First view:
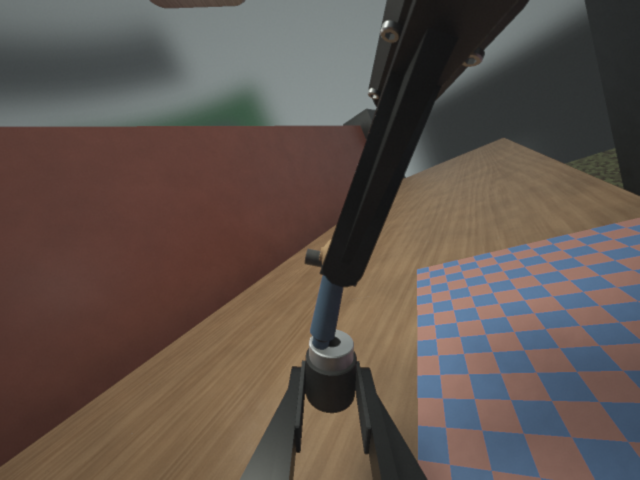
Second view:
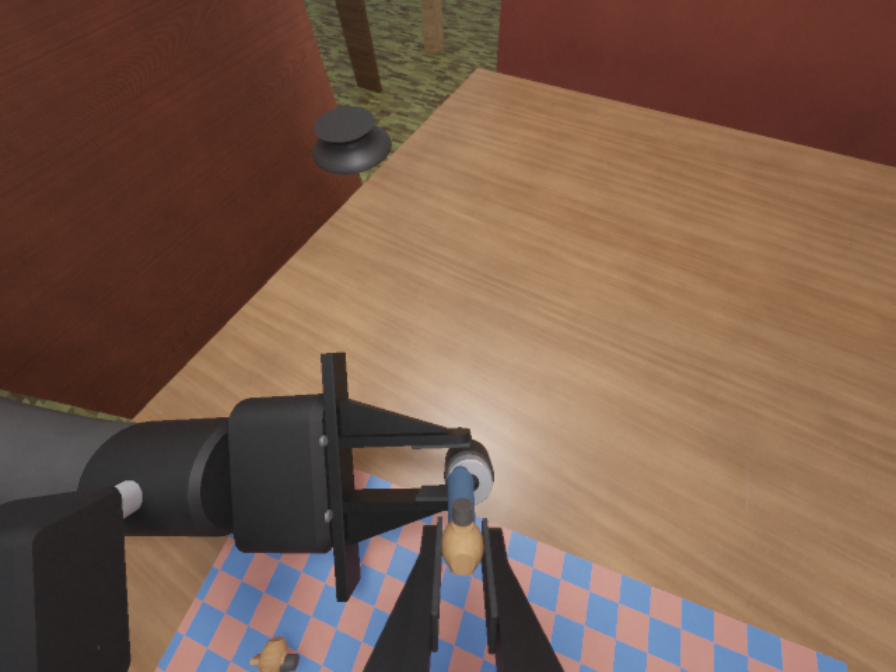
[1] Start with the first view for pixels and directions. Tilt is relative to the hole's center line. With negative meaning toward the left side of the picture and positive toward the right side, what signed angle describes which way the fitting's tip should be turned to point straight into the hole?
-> +9°

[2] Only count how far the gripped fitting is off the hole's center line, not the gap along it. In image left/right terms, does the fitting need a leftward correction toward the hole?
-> No

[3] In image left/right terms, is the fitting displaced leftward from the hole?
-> Yes

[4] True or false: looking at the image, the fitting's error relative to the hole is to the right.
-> False

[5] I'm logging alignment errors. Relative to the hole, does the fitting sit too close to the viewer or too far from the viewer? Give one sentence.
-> It sits too close to the viewer.
